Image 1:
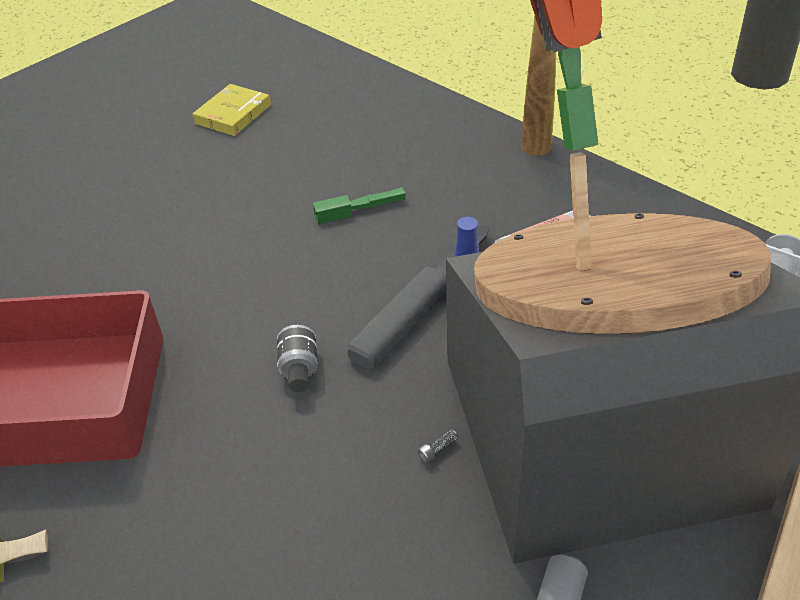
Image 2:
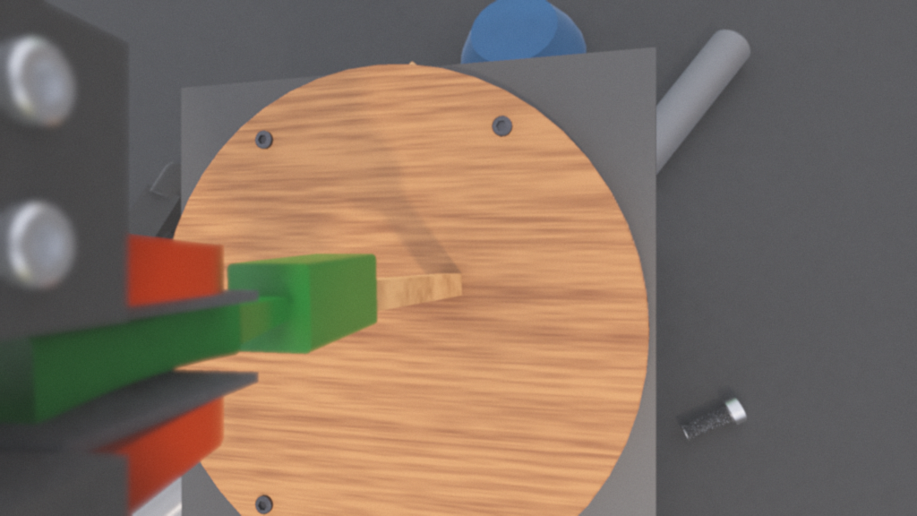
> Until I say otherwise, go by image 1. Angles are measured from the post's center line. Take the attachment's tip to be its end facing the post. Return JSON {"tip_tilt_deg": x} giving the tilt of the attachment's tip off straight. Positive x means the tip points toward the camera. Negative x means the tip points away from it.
{"tip_tilt_deg": 2}

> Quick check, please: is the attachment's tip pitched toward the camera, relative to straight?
Yes

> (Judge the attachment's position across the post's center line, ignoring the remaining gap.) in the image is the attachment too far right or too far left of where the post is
too far right

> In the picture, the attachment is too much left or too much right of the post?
Too much right

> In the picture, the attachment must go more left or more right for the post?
More left

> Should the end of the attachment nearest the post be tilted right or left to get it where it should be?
left

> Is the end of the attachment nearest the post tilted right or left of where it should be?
right

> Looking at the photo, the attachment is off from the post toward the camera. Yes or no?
Yes
